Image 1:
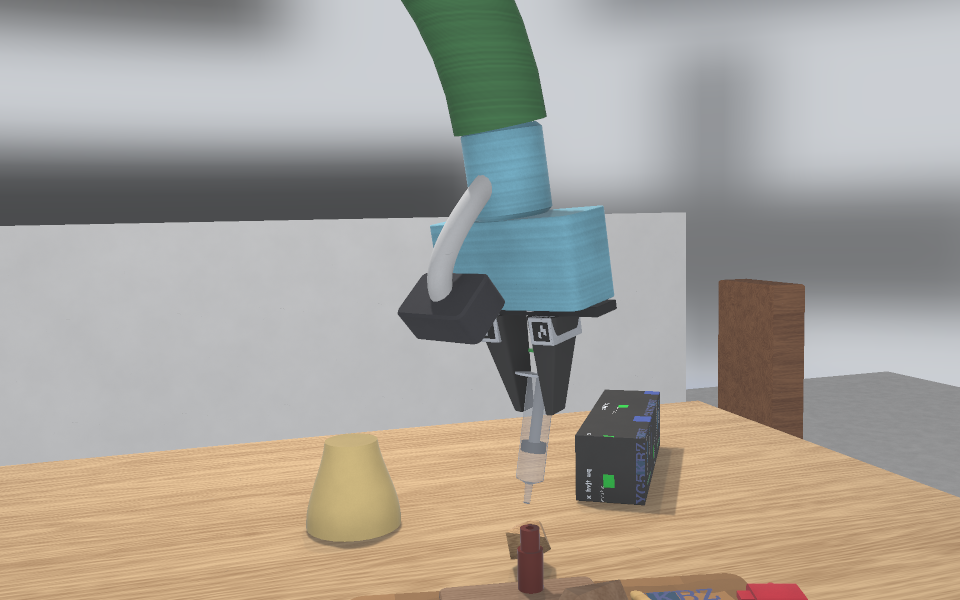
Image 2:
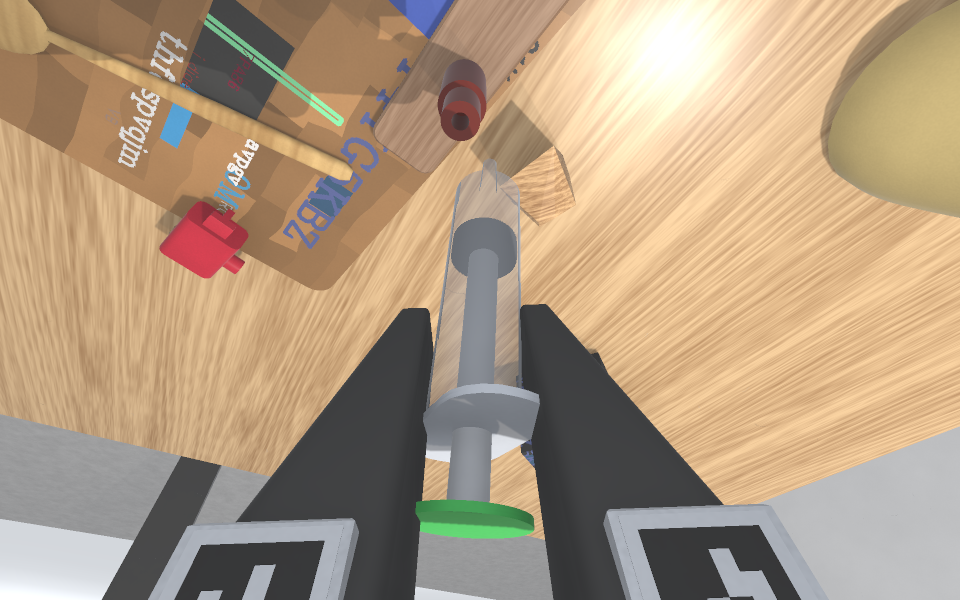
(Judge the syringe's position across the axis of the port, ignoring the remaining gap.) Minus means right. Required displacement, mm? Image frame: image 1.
-2 mm
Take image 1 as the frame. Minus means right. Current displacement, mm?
2 mm
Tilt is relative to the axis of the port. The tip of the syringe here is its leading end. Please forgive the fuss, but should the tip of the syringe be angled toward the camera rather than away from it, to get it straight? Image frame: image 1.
No
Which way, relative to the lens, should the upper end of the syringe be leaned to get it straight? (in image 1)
Toward the lens
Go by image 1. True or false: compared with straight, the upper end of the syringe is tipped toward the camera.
False
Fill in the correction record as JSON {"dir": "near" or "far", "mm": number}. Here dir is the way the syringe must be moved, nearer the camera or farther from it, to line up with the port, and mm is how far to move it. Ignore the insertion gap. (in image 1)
{"dir": "near", "mm": 12}
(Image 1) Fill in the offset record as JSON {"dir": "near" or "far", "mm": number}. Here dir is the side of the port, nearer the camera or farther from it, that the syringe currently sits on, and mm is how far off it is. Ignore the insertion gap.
{"dir": "far", "mm": 12}
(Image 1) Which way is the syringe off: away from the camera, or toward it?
away
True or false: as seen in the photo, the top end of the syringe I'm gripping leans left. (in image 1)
False
